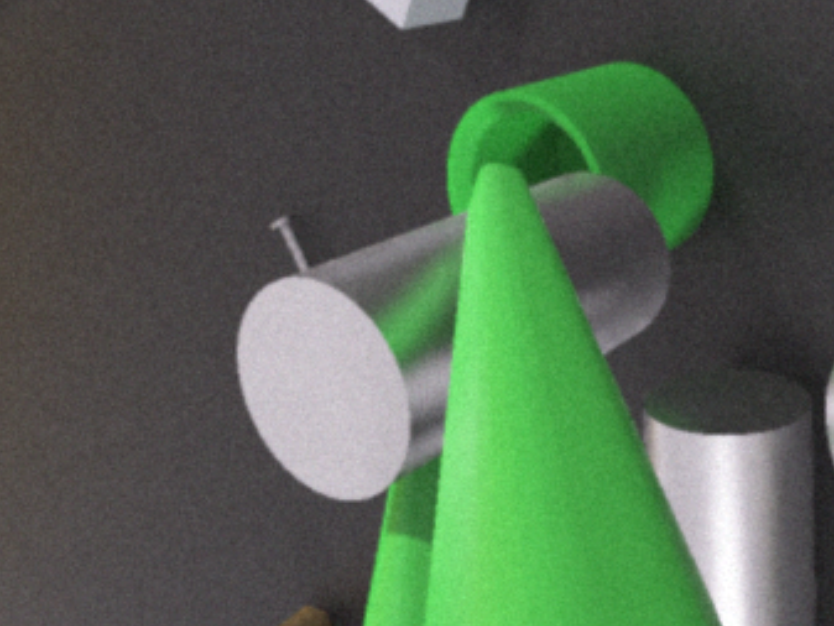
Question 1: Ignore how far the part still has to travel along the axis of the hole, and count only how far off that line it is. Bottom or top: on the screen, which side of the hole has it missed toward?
bottom

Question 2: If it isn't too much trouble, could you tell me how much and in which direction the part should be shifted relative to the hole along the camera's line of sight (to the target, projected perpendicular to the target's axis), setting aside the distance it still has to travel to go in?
10.1 mm away from the camera

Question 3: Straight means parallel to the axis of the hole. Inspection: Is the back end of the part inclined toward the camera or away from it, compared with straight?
The back end is inclined 8.6° toward the camera.

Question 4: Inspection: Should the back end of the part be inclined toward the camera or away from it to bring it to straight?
The back end should be inclined 8.6° away from the camera.
